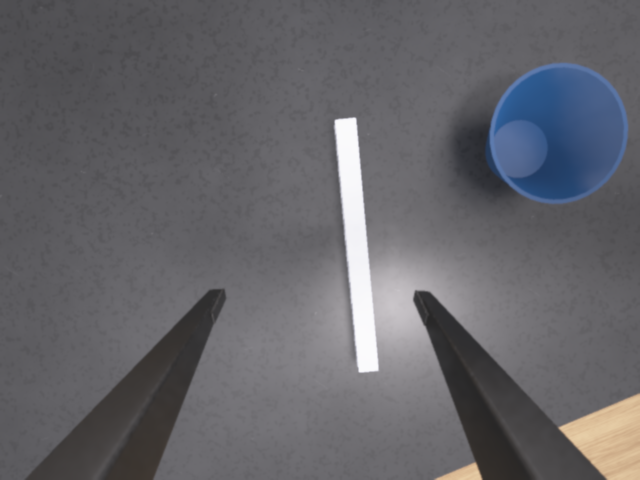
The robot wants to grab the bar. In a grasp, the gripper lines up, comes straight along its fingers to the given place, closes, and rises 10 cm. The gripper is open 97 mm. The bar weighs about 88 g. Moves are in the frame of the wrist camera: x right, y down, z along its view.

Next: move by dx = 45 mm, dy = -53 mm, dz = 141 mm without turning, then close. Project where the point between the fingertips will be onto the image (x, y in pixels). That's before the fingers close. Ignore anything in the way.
(363, 215)

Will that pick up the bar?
Yes

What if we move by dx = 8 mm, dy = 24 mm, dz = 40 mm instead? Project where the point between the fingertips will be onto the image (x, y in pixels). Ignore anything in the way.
(331, 317)

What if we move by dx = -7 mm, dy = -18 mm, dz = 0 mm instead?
(305, 259)

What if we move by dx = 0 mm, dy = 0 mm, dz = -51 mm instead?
(319, 324)

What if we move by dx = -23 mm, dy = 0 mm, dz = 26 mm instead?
(282, 285)
